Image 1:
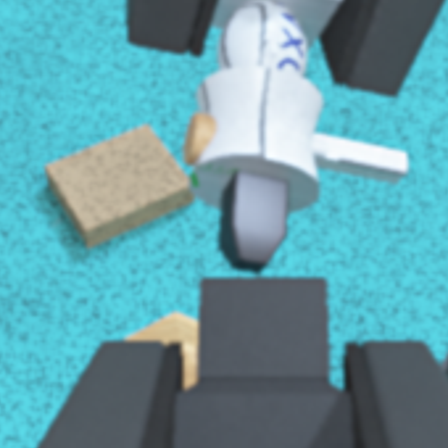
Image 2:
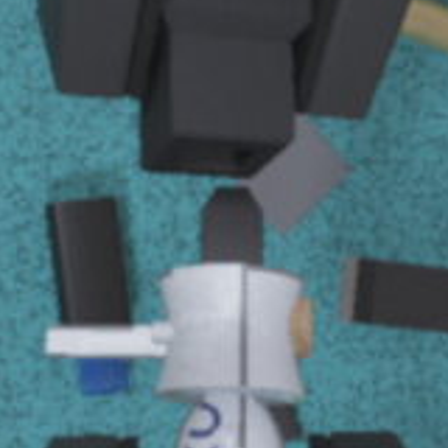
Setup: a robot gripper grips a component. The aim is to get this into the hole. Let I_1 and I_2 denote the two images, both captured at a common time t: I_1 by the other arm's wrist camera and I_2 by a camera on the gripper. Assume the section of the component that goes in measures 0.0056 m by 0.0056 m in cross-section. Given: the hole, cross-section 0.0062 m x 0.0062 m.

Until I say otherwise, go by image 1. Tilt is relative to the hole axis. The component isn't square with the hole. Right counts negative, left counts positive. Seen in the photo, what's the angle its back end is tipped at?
-3°
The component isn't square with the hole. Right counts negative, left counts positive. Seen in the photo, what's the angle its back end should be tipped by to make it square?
3°
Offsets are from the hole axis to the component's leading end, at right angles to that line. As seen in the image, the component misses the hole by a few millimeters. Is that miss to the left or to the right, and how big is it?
To the left, 1.3 mm
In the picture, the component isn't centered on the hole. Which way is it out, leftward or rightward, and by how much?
Leftward, 1.3 mm
